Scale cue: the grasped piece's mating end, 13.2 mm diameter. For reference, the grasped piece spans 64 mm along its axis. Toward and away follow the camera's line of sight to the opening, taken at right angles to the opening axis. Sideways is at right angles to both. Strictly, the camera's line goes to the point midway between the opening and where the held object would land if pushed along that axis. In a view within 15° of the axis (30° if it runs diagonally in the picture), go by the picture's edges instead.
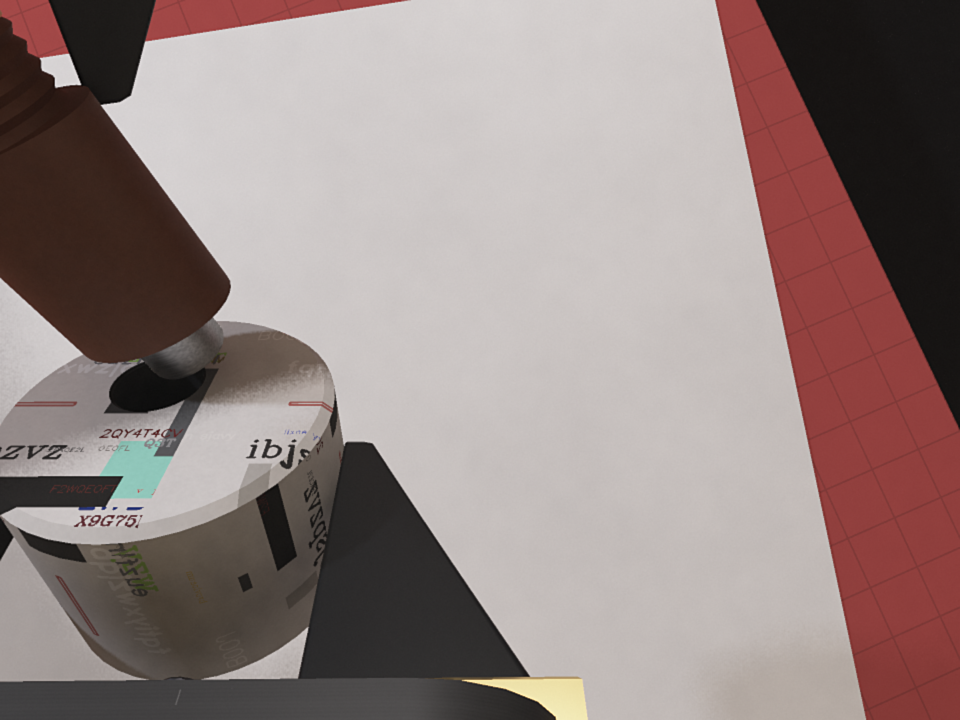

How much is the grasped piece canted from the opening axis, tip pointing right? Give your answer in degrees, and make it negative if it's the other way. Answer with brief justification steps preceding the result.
Tip at (190, 351)
30 mm back along its center line: (65, 212)
If it were straight, that would be at (137, 187)
The difference has a component of 77.4 px left
At about 7.76 px/mm, that's 77.4 / 7.76 = 10.0 mm
Its tail end leans asin(10.0 / 30) = 19° that way, so its tip points right
Answer: 19
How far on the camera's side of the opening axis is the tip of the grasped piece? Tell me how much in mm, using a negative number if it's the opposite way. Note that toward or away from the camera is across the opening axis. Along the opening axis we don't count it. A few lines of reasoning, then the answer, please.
Tip at (190, 351), opening at (158, 382)
Gap along the axis ≈ 3.2 mm
Pushed straight in, it lands at (195, 366)
Its miss has a component of 4.9 px away from the camera
Scale that way ≈ 3.19 px/mm
Offset = 4.9 / 3.19 = 1.5 mm
Answer: -1.5
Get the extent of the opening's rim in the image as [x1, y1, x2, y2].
[112, 357, 202, 409]
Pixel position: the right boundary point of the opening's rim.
(202, 369)
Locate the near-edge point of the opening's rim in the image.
(165, 406)
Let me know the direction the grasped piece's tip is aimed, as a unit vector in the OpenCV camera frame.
[0.27, 0.65, 0.71]
